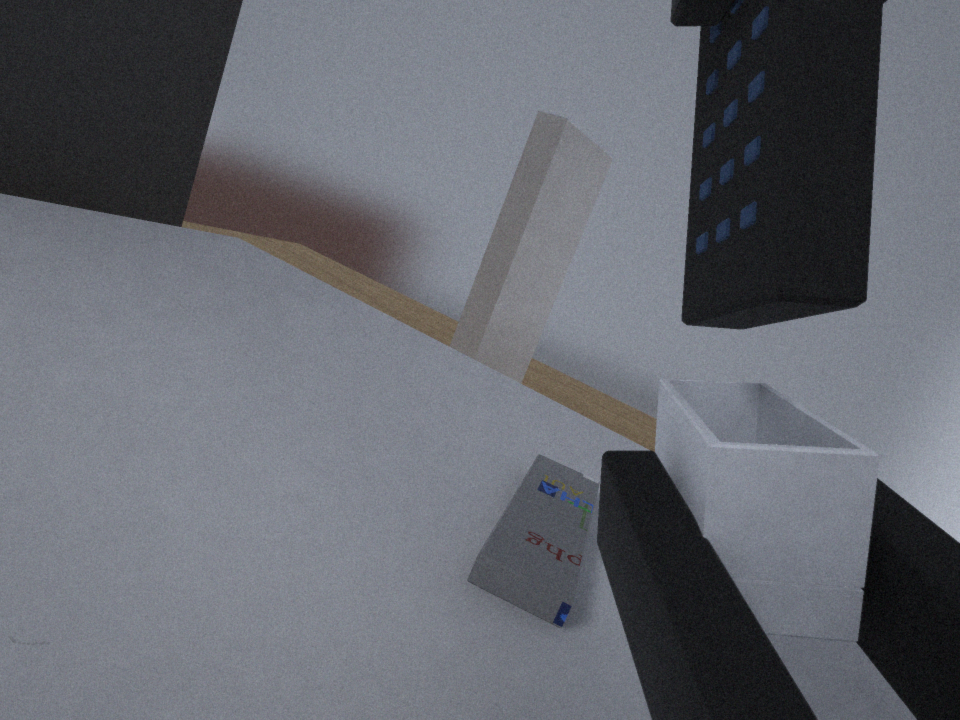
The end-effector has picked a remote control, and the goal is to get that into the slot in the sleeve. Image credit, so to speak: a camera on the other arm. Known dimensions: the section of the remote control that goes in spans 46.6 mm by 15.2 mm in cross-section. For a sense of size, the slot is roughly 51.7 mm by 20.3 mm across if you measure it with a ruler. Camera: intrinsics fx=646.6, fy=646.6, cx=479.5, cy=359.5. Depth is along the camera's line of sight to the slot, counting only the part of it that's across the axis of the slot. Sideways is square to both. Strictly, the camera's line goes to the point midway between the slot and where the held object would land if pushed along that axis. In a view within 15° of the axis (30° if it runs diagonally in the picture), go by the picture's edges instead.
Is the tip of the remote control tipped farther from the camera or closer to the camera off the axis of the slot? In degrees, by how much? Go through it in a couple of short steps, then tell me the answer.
If it were straight, the remote control would be seen about 86° from end-on
It's seen about 97° from end-on
Its back end leans 97 - 86 = 11° farther from the camera, so its tip points closer to the camera
Answer: Closer, 11°
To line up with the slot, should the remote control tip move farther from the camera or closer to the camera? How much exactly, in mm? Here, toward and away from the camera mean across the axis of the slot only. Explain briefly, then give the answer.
Tip at [757, 317], slot at [744, 407]
Gap along the axis ≈ 16.3 mm
Pushed straight in, it lands at [750, 397]
Its miss has a component of 10.2 px farther from the camera
Scale that way ≈ 0.99 px/mm
Offset = 10.2 / 0.99 = 10.3 mm
Answer: Closer, 10.3 mm
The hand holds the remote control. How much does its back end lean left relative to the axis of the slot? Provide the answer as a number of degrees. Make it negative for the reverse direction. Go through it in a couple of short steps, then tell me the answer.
Tip at [757, 317]
50 mm back along its center line: [772, 73]
If it were straight, that would be at [779, 52]
The difference has a component of 6.0 px left
At about 5.62 px/mm, that's 6.0 / 5.62 = 1.1 mm
Its back end leans asin(1.1 / 50) = 1° that way, so its tip points right
Answer: 1
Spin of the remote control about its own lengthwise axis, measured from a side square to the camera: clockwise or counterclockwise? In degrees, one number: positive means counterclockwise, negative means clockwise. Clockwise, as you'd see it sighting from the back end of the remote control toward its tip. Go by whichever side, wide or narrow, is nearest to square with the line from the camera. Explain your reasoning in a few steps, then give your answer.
Across its tip, its midline runs from [724, 315] to [789, 320]
Square to the camera, that would run from [722, 316] to [793, 318]
So it's rolled about 24° counterclockwise
Answer: 24
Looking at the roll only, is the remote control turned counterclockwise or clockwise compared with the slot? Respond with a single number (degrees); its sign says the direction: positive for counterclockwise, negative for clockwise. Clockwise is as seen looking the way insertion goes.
8
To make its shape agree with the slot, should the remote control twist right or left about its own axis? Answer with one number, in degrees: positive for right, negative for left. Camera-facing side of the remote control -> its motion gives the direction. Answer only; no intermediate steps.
-8
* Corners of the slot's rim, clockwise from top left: [668, 380], [760, 384], [861, 449], [719, 441]
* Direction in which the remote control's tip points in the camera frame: [-0.08, 1.00, -0.04]
